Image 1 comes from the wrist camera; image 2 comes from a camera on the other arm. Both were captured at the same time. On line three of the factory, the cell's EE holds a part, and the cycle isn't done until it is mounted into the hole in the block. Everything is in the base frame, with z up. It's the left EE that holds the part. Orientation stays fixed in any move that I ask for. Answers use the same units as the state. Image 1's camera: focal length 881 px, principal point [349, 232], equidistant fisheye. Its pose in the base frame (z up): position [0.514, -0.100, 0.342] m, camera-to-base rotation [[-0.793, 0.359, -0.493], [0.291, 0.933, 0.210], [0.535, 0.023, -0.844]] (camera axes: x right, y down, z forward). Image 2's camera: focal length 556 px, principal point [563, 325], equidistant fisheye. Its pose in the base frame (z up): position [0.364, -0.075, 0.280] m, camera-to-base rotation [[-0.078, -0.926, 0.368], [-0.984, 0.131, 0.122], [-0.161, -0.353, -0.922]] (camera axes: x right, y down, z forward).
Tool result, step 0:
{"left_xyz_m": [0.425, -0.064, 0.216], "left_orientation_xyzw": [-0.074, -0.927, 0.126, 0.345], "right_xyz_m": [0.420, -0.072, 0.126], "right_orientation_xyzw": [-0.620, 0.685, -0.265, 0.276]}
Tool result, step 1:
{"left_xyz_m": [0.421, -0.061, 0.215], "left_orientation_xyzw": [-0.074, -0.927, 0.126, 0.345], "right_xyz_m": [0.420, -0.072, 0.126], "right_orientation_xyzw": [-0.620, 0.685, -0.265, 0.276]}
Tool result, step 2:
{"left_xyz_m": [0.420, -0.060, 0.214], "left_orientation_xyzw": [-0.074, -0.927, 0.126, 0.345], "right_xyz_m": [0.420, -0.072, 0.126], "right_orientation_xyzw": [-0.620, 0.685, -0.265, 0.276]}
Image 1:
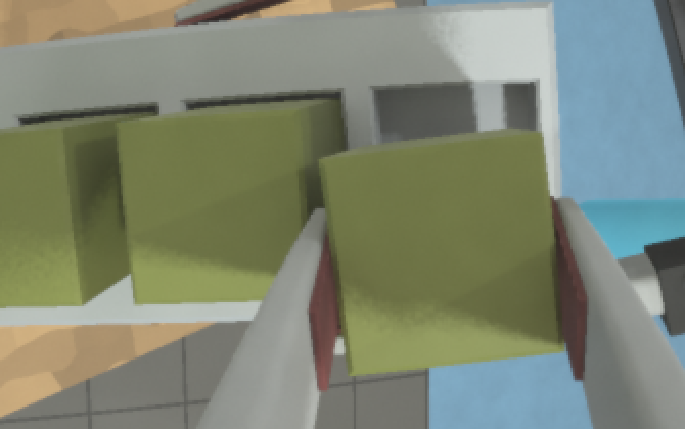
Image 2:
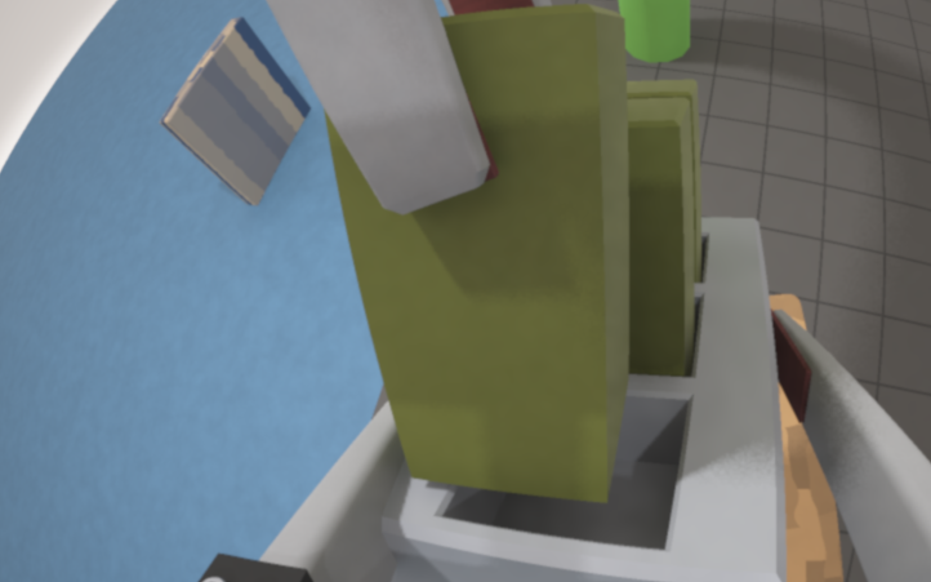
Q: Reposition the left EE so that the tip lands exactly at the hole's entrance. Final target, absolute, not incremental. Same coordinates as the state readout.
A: [0.414, -0.069, 0.216]
